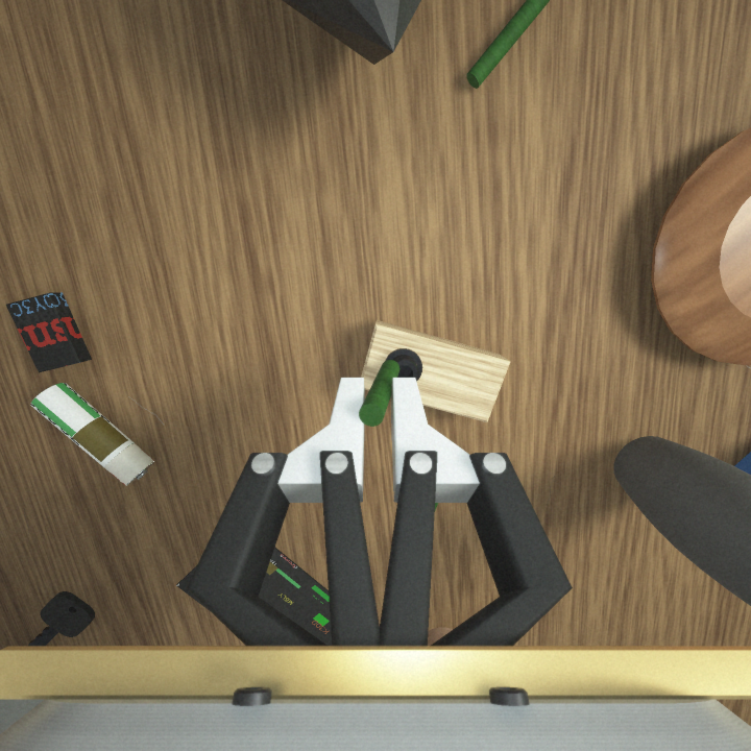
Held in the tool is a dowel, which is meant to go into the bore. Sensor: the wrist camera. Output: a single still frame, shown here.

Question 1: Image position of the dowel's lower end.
x=390, y=368
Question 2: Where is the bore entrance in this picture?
x=404, y=374
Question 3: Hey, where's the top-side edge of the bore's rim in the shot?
x=404, y=365
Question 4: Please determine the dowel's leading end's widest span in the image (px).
19
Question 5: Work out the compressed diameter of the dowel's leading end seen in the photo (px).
17
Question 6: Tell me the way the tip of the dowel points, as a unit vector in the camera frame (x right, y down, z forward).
[0.18, -0.35, 0.92]
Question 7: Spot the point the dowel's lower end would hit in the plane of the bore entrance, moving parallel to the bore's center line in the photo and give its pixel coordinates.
x=390, y=358
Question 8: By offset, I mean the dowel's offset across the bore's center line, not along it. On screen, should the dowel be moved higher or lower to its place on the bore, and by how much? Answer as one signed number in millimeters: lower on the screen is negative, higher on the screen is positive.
-5.3 mm
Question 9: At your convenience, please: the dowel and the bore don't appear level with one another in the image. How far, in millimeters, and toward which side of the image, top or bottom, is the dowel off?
Toward the top, 5.3 mm
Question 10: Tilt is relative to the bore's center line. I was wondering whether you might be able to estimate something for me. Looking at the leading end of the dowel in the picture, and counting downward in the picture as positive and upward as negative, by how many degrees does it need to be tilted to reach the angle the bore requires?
+6°
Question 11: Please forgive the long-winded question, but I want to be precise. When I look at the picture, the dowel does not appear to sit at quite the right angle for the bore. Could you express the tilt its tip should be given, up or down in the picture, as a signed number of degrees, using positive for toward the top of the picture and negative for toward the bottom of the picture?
-6°
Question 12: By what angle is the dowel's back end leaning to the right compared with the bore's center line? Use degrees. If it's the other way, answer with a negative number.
-8
